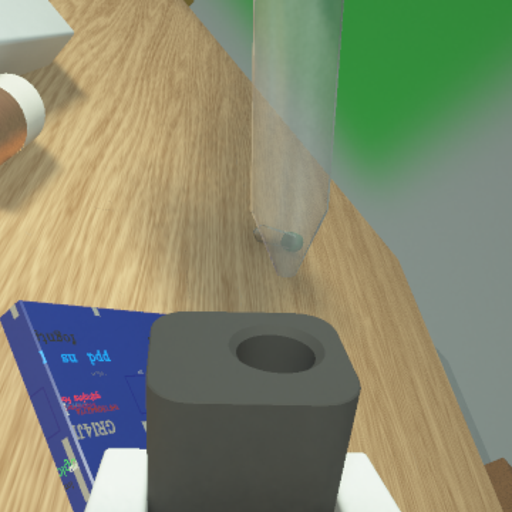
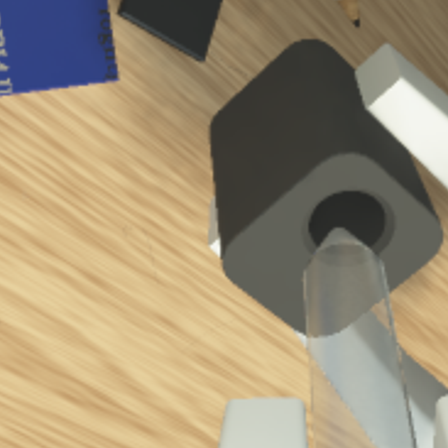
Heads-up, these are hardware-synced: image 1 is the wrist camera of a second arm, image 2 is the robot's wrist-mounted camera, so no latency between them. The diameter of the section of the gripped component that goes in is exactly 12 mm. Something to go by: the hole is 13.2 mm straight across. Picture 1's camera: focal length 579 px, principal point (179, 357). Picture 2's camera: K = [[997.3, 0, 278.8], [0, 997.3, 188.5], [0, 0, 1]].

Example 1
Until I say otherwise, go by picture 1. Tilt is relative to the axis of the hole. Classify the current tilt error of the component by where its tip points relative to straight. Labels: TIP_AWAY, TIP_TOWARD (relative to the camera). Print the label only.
TIP_TOWARD

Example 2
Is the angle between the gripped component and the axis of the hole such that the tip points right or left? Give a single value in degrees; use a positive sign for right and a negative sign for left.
+4

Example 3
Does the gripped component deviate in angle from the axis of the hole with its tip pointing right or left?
right

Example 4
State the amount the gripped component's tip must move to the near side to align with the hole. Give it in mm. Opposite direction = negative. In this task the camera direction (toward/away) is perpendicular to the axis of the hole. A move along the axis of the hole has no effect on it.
+6.7

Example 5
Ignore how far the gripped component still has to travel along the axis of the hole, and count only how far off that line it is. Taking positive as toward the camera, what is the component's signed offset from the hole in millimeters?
-6.7 mm

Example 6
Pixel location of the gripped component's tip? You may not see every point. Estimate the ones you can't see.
(286, 274)

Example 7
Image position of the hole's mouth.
(276, 347)

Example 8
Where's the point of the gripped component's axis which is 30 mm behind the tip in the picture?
(294, 73)

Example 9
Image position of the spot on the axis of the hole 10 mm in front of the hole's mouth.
(283, 292)

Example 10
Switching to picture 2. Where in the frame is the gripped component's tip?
(338, 235)

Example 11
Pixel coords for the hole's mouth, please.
(348, 228)

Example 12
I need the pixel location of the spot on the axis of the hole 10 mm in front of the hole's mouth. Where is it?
(359, 263)

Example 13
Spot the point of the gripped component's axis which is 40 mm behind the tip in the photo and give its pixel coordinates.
(361, 422)

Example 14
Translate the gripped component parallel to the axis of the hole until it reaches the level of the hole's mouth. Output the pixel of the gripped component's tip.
(329, 200)

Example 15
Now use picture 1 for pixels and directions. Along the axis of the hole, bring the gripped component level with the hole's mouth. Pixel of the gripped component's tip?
(279, 328)
